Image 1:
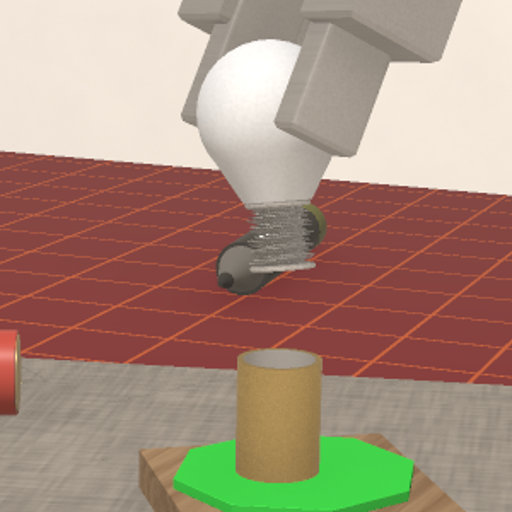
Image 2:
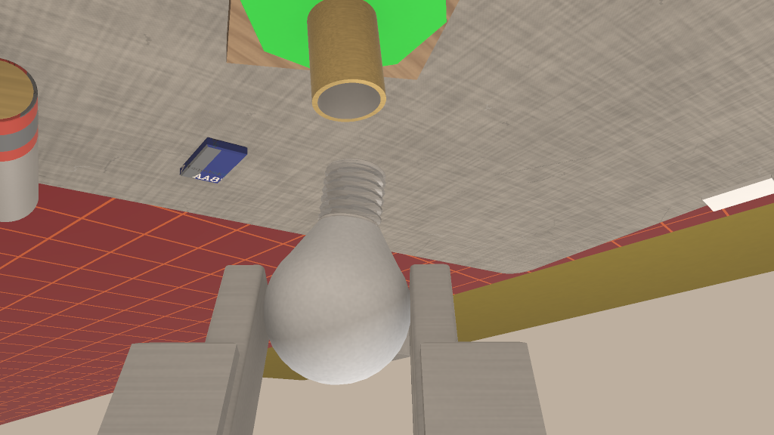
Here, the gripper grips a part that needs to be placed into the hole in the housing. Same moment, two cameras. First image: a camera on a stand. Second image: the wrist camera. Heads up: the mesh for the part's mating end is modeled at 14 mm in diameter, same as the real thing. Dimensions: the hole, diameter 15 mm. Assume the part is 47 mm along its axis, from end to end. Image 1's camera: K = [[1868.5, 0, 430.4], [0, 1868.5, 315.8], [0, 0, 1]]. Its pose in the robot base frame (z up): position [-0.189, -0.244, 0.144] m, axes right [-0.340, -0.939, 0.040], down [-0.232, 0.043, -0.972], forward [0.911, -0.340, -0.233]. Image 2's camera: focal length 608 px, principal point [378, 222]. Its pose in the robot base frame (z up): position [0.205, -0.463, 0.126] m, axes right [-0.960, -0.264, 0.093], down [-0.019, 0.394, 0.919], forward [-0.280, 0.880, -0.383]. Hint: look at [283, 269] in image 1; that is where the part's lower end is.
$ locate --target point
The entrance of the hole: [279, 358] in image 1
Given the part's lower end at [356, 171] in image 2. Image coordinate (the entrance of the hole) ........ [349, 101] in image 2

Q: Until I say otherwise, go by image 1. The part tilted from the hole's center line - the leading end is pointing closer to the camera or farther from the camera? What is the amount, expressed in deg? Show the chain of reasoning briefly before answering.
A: If it were straight, the part would be seen about 78° from end-on
It's seen about 88° from end-on
Its tail end leans 88 - 78 = 10° farther from the camera, so its leading end points closer to the camera
Answer: closer, 10 deg
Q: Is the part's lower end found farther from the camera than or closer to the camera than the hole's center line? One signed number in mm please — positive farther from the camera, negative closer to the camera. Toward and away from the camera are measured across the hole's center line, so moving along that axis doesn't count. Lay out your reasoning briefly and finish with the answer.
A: Image 1: leading end at [283, 269], hole at [279, 358]
Image 2: leading end at [356, 171], hole at [349, 101]
Let g be the gap along the axis, d the offset away from image 1's camera, and s the offset to the right in image 1
s ≈ 0.3 mm
In image 1 it looks 18.2 mm out along the axis: 0.97 g + 0.26 d = 18.2
In image 2 it looks 0.2 mm across the axis (right is positive): -0.85 d + 0.52 s = 0.2
Solving: g = 18.8 mm, d = -0.1 mm
Answer: -0.1
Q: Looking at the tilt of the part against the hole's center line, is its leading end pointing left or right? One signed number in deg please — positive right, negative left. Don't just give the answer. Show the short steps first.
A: Leading end at [283, 269]
30 mm back along its center line: [271, 122]
If it were straight, that would be at [286, 123]
The difference has a component of 14.8 px left
At about 4.97 px/mm, that's 14.8 / 4.97 = 3.0 mm
Its tail end leans asin(3.0 / 30) = 6° that way, so its leading end points right
Answer: +6
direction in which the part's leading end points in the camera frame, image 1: [0.07, 0.99, 0.07]
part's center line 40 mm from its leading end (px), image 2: [332, 349]
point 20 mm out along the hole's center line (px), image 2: [355, 176]
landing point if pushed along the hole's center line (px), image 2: [349, 101]
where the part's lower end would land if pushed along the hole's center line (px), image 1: [281, 358]
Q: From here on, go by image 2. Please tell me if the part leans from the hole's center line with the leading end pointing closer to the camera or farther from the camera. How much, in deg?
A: 0 deg
